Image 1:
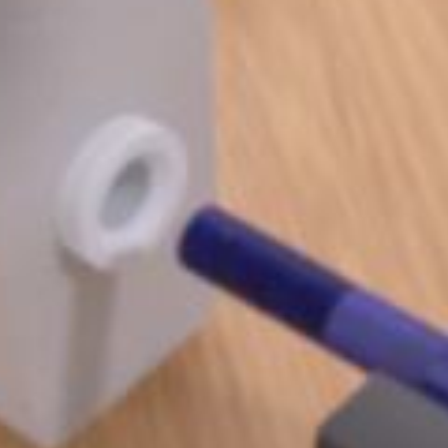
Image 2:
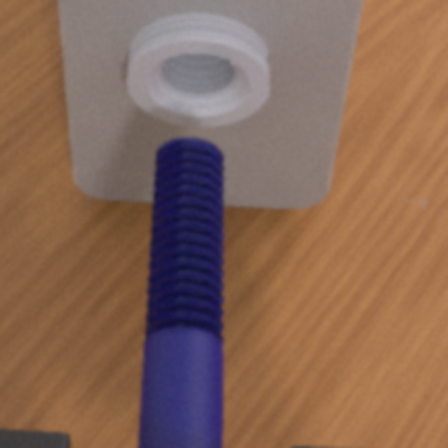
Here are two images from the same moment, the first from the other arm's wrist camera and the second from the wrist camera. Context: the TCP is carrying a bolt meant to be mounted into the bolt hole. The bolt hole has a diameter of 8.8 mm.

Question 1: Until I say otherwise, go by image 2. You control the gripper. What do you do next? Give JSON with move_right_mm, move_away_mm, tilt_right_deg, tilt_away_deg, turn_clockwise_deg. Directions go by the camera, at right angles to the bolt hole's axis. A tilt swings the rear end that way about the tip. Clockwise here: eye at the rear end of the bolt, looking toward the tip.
{"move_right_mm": 0.7, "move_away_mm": 1.1, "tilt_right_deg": 0, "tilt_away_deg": 0, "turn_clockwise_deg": 0}
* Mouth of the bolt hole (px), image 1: [136, 202]
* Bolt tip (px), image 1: [197, 235]
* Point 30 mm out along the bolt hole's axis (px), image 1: [347, 322]
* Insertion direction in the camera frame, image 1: [-0.78, -0.50, 0.38]
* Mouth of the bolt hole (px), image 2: [198, 85]
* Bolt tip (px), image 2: [189, 155]
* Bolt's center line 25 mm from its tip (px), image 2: [181, 401]
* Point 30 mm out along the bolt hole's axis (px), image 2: [191, 351]
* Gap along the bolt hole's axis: 9.8 mm
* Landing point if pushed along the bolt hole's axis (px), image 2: [192, 80]
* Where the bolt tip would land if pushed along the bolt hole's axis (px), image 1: [131, 198]
